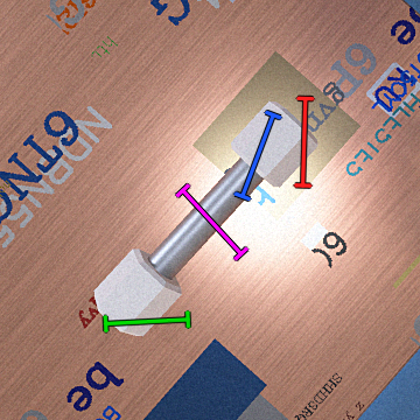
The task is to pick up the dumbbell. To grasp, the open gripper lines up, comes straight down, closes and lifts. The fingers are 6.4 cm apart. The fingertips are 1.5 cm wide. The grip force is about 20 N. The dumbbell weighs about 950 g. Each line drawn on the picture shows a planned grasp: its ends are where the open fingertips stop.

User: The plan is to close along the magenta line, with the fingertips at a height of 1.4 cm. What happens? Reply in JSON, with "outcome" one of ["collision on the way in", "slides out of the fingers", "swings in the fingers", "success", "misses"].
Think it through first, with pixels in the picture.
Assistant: Open fingertips: (182, 190) and (241, 253)
Way in: clear.
The fingers overlap it by 1.9 cm from their tips.
Width at the pads: 2.4 cm
Once gripped, the pads press on it head-on.
Weight: about 950 g
Center of mass: (206, 218), 0.1 cm horizontally from the middle of where it's gripped
The pads can hold that.
Answer: {"outcome": "success"}
